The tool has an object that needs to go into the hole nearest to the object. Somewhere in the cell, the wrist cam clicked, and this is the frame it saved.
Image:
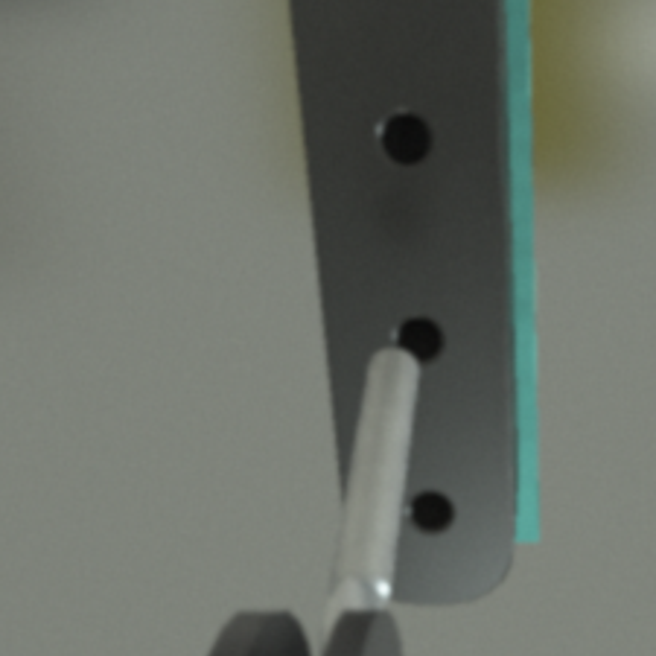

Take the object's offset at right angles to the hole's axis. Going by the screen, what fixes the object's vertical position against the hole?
Bring it lower
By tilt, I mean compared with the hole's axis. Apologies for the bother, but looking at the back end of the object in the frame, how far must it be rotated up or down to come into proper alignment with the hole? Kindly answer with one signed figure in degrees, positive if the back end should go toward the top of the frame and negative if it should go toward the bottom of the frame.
+19.7°
